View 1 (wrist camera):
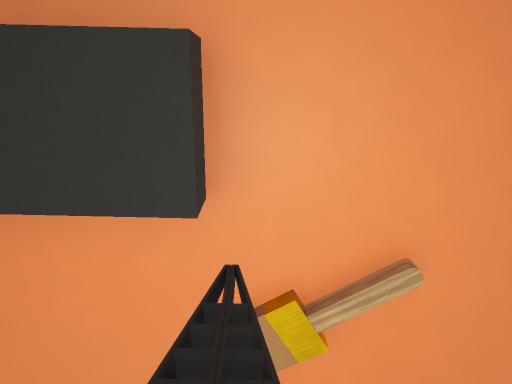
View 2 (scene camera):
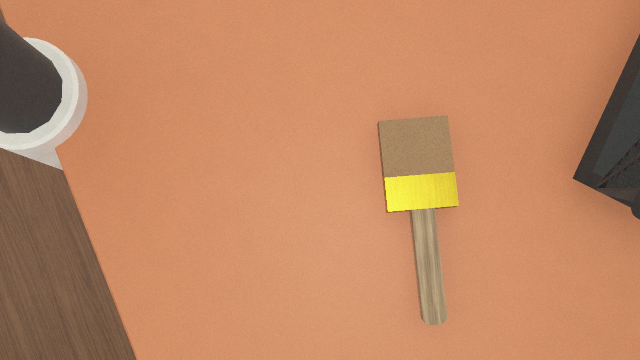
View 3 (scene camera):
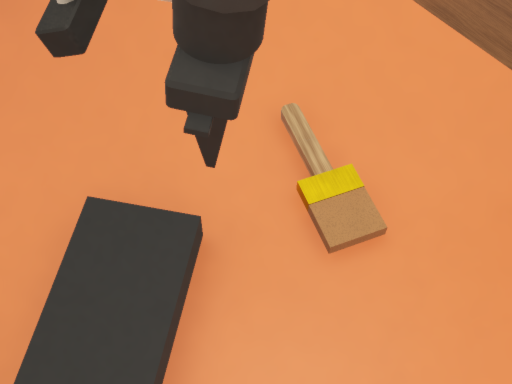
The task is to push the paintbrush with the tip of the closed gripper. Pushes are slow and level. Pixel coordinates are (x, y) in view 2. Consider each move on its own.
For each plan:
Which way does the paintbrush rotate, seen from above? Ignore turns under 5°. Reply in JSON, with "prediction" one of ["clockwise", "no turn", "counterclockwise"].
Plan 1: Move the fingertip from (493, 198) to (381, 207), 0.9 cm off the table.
{"prediction": "clockwise"}
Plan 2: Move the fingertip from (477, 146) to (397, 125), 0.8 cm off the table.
{"prediction": "counterclockwise"}
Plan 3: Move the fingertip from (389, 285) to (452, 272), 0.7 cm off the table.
{"prediction": "counterclockwise"}
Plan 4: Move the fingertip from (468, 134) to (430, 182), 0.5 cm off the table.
{"prediction": "counterclockwise"}
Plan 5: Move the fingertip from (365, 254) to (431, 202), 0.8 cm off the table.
{"prediction": "counterclockwise"}
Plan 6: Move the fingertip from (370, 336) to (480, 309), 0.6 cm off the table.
{"prediction": "counterclockwise"}
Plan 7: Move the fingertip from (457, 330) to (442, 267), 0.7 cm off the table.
{"prediction": "no turn"}
